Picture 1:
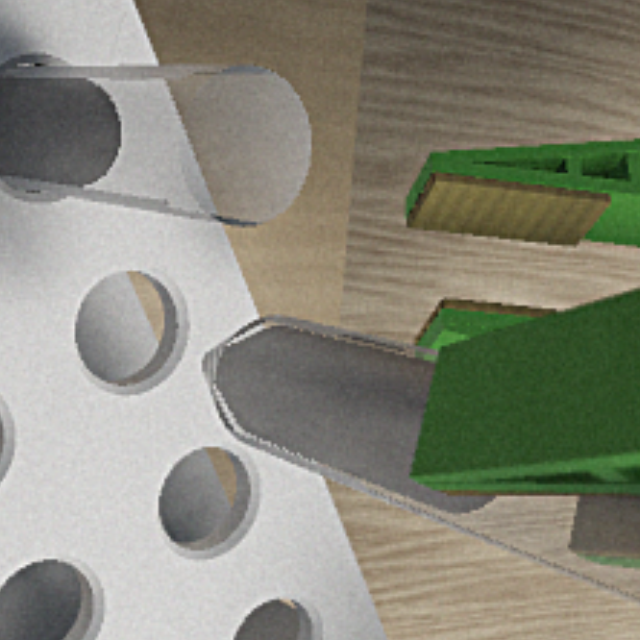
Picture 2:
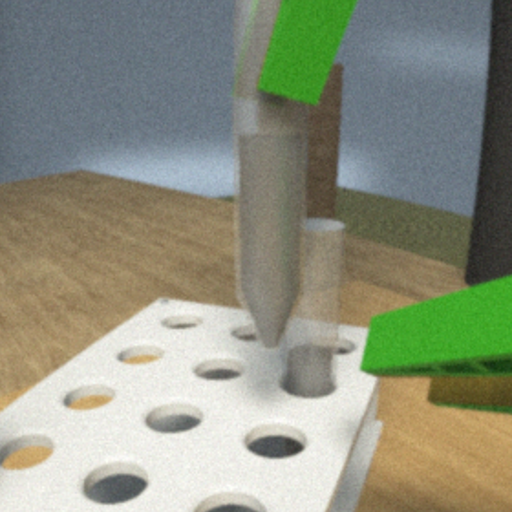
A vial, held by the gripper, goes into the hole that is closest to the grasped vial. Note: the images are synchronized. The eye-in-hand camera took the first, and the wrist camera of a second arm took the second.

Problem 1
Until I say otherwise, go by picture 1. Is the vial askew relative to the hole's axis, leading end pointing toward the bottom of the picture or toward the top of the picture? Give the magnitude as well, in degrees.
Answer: 0°
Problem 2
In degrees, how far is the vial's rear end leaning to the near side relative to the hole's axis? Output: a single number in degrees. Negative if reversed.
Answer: +4
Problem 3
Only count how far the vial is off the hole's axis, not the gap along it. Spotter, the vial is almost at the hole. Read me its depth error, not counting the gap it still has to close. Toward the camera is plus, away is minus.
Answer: +1.7 mm
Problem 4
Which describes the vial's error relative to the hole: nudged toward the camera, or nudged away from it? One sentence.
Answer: It's nudged toward the camera.
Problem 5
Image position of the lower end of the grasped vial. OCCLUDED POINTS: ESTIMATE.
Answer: (215, 364)
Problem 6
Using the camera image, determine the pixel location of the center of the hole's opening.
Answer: (131, 330)
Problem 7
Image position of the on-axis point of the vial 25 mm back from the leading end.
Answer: (309, 394)
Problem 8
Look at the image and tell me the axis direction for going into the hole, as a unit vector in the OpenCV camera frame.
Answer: [-0.57, -0.24, 0.79]
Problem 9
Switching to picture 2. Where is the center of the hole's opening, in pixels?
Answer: (275, 436)
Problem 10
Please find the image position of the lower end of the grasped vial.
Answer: (271, 348)
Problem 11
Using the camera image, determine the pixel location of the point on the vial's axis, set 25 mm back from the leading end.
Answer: (270, 258)
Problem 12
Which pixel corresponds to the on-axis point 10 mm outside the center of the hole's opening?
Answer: (276, 408)
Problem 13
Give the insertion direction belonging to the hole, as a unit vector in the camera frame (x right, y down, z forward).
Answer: [-0.04, 0.88, 0.47]
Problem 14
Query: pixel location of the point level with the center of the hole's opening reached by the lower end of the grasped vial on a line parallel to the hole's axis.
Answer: (270, 434)
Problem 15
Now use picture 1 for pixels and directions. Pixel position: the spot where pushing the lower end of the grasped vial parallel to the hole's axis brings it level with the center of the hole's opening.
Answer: (121, 332)
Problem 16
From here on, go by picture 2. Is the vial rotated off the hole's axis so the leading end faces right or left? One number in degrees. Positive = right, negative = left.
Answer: +1
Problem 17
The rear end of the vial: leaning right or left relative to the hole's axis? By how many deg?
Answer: 1° left
